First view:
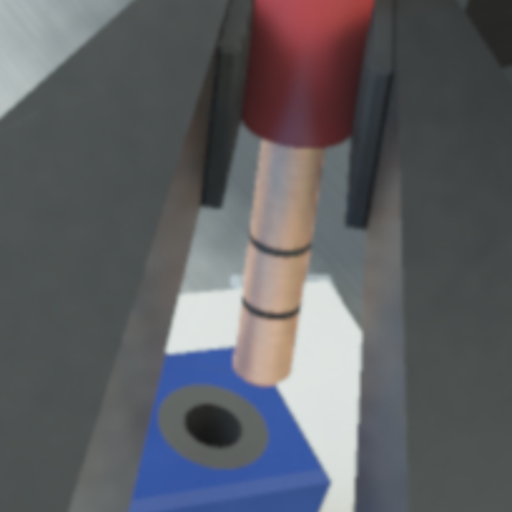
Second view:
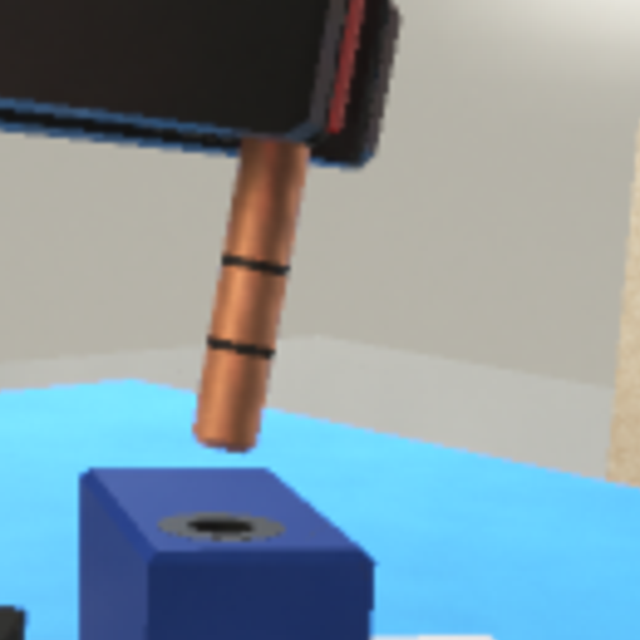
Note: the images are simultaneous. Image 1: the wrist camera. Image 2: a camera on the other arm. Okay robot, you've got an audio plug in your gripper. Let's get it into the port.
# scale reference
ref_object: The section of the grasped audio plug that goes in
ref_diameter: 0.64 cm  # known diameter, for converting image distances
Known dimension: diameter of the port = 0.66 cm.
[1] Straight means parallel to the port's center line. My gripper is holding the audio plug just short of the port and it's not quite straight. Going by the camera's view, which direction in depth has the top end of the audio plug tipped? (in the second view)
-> Away from the camera

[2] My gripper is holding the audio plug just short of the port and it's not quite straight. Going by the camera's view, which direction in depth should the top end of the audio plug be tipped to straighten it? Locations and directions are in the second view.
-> Toward the camera

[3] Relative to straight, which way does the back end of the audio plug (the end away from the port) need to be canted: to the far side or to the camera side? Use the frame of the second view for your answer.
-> Camera side

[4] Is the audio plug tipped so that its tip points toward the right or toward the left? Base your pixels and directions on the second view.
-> Its tip points toward the left.

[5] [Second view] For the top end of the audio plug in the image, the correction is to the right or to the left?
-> left

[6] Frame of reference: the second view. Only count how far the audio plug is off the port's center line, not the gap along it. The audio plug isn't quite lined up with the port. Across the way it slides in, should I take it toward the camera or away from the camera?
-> away
